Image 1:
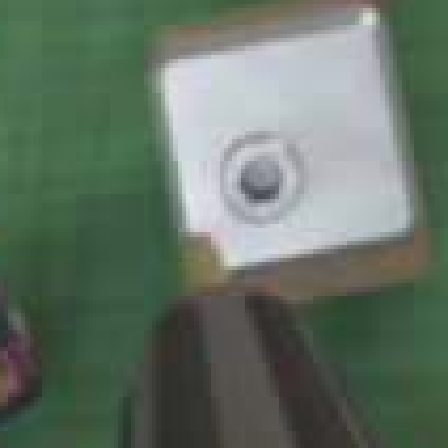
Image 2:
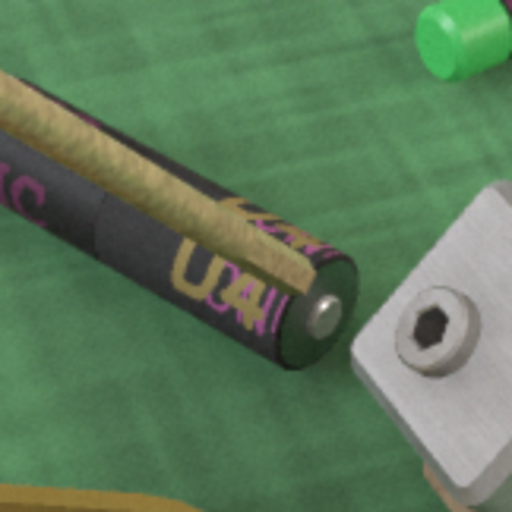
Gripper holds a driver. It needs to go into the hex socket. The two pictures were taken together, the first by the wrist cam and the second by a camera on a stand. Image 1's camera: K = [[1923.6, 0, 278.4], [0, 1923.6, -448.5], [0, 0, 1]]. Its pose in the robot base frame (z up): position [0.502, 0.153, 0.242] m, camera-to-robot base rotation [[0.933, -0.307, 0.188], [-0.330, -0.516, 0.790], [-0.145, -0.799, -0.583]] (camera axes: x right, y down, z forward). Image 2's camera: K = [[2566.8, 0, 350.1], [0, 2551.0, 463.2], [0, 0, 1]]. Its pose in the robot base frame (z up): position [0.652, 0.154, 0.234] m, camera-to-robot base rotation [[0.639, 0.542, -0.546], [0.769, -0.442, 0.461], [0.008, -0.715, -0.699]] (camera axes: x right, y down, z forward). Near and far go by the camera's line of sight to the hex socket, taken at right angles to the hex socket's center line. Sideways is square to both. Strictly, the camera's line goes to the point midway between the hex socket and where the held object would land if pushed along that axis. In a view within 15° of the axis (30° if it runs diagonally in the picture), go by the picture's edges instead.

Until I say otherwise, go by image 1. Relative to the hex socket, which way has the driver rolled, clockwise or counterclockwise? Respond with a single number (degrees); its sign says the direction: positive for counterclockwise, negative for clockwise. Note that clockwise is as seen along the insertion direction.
-12
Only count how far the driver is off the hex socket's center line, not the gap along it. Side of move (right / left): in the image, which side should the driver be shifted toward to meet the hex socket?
Right
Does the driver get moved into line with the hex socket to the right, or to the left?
right
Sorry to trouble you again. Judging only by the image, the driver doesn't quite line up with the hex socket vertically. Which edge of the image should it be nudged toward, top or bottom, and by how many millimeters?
Top, 5.0 mm
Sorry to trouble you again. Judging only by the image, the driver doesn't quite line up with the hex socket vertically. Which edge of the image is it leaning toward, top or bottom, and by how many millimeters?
Bottom, 5.0 mm
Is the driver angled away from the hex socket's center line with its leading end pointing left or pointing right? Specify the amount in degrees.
4° left
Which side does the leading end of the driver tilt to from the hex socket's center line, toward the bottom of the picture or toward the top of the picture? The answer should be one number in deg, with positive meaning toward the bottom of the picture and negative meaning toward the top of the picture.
5
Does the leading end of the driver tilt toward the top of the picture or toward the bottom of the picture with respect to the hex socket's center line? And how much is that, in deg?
5° down
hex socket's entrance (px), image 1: (260, 180)
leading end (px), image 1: (198, 251)
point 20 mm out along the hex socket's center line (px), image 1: (255, 214)
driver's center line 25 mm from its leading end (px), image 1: (205, 282)
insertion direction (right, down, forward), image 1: [0.01, 0.17, 0.99]
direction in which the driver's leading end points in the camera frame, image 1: [-0.06, 0.25, 0.97]
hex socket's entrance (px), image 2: (428, 327)
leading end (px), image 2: (299, 278)
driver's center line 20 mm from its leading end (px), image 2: (172, 202)
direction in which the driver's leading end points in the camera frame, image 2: [0.53, 0.27, 0.80]
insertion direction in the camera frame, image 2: [0.62, 0.28, 0.73]
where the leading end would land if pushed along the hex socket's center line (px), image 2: (369, 315)
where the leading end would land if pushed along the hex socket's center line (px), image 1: (203, 231)
